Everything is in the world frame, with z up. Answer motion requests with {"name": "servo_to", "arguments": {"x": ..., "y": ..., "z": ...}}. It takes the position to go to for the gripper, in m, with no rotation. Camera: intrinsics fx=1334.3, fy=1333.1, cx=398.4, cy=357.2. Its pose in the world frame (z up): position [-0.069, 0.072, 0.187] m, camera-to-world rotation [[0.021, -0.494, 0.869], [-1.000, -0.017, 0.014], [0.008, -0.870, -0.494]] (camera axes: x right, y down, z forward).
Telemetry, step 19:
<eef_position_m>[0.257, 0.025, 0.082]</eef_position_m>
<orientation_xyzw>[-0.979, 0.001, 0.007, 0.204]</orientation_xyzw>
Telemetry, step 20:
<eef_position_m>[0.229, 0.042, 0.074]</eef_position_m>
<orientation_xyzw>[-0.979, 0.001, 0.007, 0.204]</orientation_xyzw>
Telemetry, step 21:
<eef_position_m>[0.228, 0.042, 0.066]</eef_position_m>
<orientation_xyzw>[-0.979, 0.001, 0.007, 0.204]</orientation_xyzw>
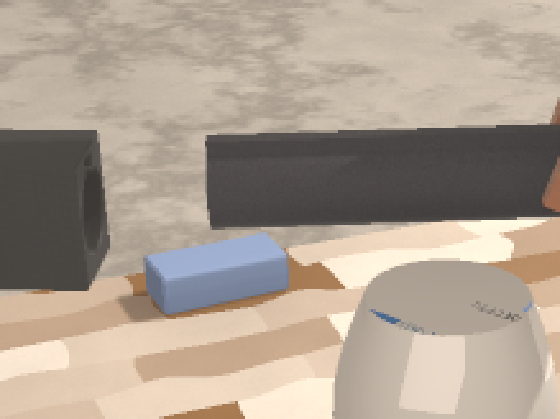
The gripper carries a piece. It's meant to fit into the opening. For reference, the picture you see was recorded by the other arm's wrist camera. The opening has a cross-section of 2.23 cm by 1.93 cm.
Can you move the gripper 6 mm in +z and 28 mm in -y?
{"name": "servo_to", "arguments": {"x": 0.228, "y": 0.014, "z": 0.072}}
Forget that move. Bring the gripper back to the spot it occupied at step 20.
{"name": "servo_to", "arguments": {"x": 0.229, "y": 0.042, "z": 0.074}}
